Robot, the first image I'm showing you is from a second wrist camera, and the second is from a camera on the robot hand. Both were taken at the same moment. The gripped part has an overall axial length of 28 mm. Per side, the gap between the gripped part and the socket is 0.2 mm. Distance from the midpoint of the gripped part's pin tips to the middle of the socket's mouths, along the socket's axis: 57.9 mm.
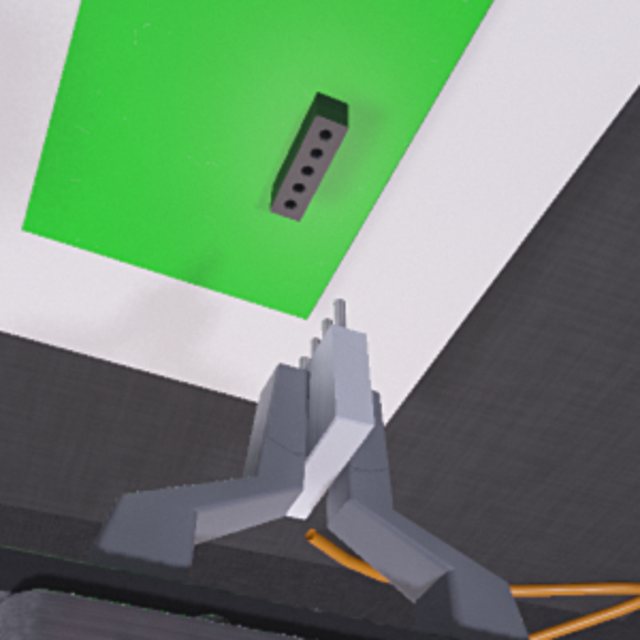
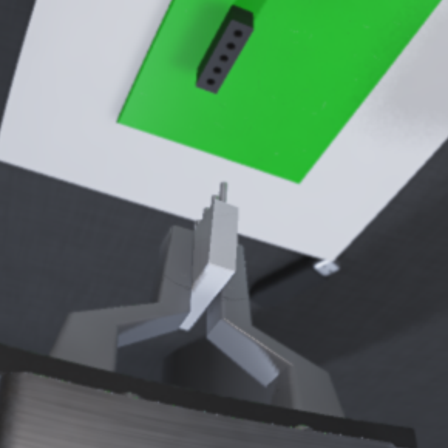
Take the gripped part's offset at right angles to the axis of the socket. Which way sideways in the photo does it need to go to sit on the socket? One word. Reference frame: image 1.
left
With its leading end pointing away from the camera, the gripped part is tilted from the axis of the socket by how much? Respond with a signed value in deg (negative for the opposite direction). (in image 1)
-1
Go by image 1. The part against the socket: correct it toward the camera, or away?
away
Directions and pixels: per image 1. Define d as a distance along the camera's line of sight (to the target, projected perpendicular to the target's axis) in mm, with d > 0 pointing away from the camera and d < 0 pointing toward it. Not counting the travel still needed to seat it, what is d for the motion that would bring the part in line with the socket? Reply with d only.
6
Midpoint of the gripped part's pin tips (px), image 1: [315, 341]
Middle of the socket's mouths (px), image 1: [307, 171]
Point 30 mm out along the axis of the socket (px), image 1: [303, 260]
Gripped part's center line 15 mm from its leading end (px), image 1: [317, 408]
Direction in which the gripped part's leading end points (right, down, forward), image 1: [-0.07, -0.73, 0.68]
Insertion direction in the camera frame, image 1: [-0.03, -0.71, 0.70]
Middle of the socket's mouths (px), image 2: [223, 58]
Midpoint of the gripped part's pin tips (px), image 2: [207, 209]
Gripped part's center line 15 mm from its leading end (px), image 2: [202, 256]
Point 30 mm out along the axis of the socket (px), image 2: [221, 121]
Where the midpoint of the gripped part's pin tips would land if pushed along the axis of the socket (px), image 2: [213, 72]
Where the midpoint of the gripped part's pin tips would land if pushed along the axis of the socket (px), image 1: [321, 150]
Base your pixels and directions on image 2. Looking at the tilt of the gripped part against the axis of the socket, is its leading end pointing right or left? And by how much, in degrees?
3° right
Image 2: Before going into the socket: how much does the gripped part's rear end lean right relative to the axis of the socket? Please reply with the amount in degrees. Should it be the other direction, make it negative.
-3
